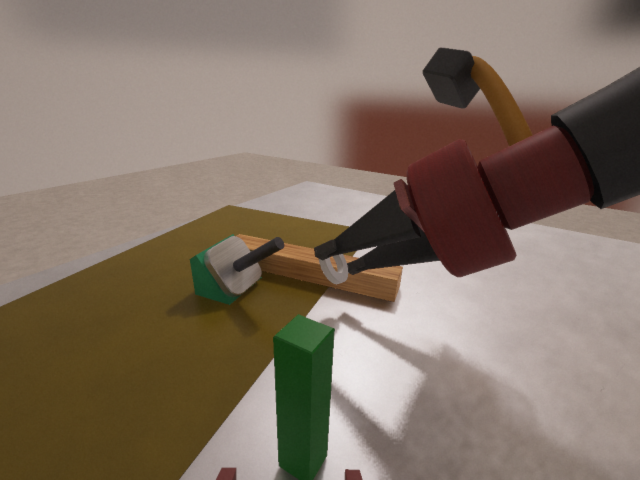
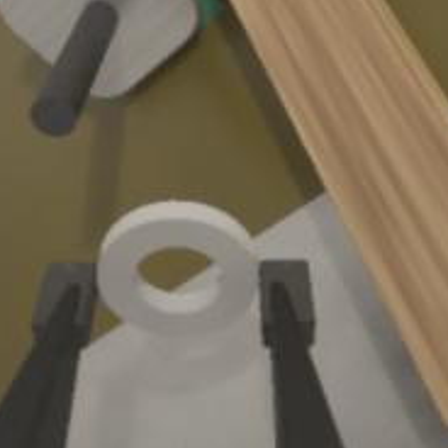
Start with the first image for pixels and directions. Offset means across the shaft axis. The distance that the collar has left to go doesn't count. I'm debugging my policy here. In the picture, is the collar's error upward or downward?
Downward
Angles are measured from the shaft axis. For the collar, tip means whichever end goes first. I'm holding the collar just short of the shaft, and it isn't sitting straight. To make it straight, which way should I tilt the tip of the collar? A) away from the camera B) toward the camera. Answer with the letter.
A
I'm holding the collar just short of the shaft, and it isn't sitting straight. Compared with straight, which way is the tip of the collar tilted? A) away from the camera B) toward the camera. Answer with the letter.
B
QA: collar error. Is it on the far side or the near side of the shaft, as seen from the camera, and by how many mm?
Far side, 15.3 mm
